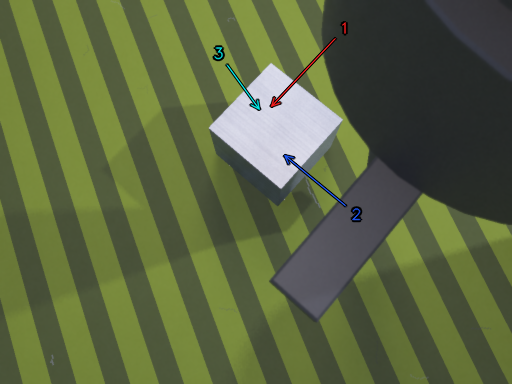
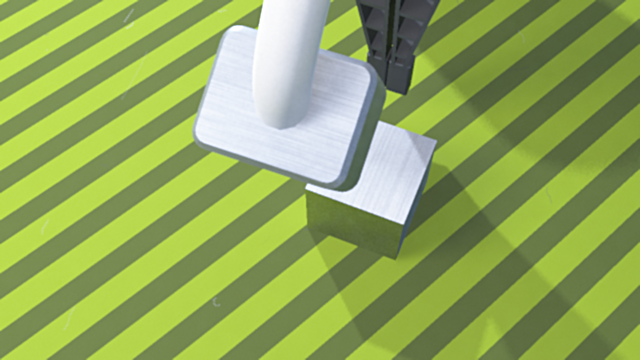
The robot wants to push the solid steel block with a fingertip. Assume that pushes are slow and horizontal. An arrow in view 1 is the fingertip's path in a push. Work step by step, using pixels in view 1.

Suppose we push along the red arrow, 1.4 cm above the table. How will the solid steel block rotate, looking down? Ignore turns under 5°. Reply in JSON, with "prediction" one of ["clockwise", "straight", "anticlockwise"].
Center of mass: (274, 138)
Path: (335, 38) to (271, 106)
Looking along the push, its line passes 1.2 cm right of the center of mass.
Pushing on the right turns it counterclockwise.
Answer: {"prediction": "anticlockwise"}
